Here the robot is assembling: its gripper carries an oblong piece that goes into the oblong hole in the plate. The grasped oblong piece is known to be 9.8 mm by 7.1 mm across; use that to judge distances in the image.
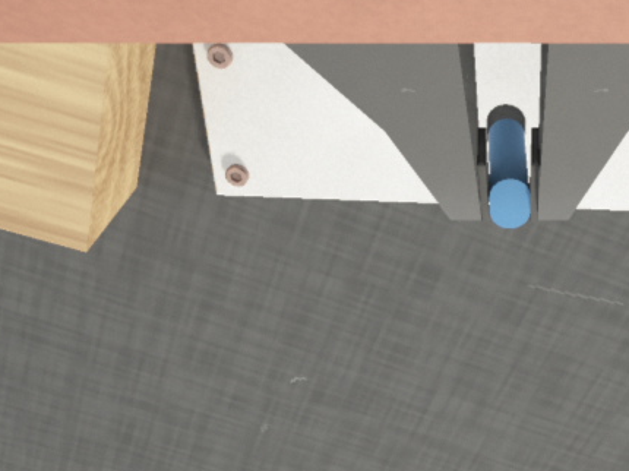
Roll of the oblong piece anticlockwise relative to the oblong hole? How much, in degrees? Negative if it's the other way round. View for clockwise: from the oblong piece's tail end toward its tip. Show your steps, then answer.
Across its tip, its midline runs from (488, 142) to (524, 141)
Matched to the oblong hole, that would run from (488, 141) to (524, 142)
So it's rolled about 2° anticlockwise
So: 2
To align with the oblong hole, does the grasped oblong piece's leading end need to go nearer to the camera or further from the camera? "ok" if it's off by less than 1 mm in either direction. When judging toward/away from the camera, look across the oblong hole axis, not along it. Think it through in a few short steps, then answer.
Tip at (506, 141), oblong hole at (505, 128)
Gap along the axis ≈ 13.3 mm
Pushed straight in, it lands at (507, 114)
Its miss has a component of 14.0 px nearer to the camera
Scale that way ≈ 4.41 px/mm
Offset = 14.0 / 4.41 = 3.2 mm
So: further
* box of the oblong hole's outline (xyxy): [485, 104, 525, 152]
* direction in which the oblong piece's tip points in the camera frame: [-0.04, -0.54, 0.84]
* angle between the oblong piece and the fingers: 56 degrees
